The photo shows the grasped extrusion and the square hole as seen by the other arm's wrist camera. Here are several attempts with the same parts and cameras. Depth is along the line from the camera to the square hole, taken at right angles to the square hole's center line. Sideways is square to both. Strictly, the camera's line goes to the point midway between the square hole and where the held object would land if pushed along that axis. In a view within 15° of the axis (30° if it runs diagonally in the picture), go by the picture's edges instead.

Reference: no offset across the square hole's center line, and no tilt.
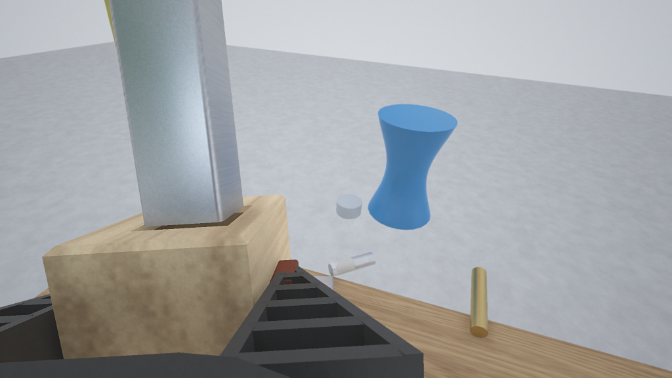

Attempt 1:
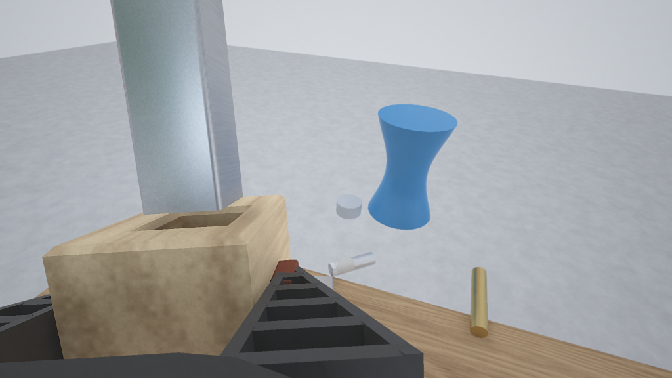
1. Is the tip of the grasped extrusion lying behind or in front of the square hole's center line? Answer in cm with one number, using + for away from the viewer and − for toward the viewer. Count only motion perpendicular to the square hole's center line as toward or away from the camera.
0.01

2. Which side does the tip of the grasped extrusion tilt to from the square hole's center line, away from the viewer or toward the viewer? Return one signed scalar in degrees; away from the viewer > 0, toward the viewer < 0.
-0.1

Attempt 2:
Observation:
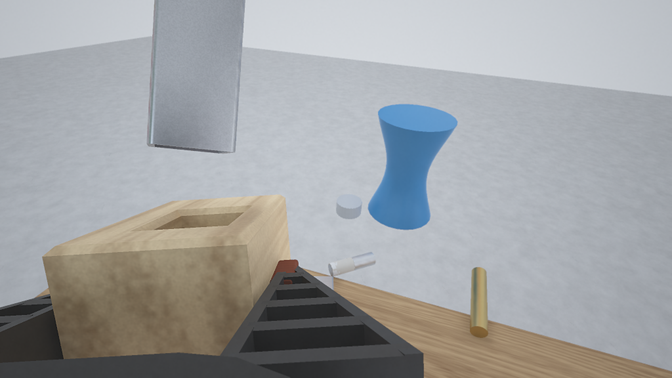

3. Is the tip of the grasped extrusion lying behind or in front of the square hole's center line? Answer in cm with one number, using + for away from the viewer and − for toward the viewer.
0.00

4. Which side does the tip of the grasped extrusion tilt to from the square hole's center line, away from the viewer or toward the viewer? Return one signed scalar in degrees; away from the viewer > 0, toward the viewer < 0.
-2.6

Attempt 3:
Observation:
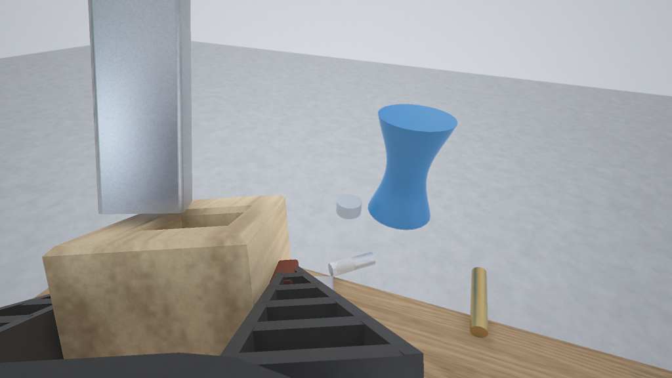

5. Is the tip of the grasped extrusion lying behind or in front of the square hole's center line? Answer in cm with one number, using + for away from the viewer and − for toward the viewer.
1.11

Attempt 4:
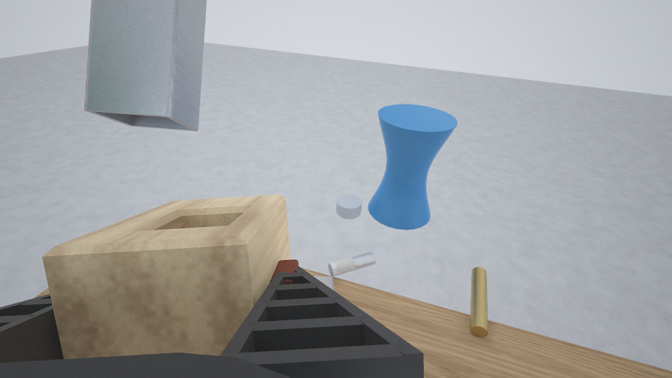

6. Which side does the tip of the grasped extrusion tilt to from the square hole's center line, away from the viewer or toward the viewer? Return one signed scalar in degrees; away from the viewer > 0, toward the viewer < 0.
-5.0
